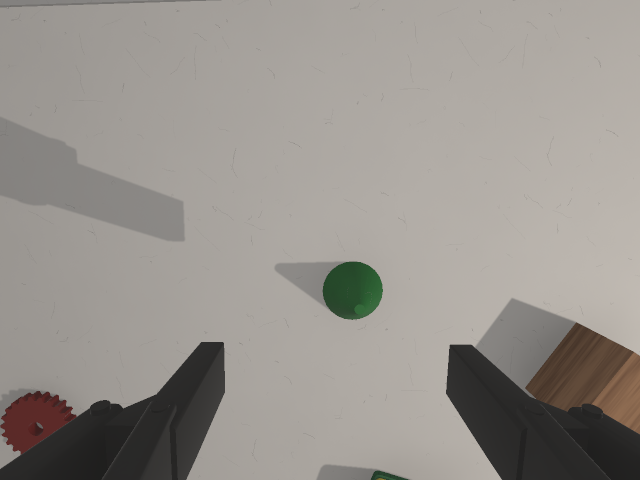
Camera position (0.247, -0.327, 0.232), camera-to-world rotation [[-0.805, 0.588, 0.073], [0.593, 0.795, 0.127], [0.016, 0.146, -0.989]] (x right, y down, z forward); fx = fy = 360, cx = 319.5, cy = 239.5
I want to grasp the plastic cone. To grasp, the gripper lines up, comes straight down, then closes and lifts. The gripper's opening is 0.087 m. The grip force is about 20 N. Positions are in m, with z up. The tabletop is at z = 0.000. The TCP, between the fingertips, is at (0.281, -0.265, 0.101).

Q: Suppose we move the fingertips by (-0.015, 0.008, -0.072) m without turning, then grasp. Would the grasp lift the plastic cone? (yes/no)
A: yes

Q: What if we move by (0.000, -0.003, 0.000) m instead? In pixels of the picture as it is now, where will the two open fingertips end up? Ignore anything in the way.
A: (219, 361) and (443, 363)
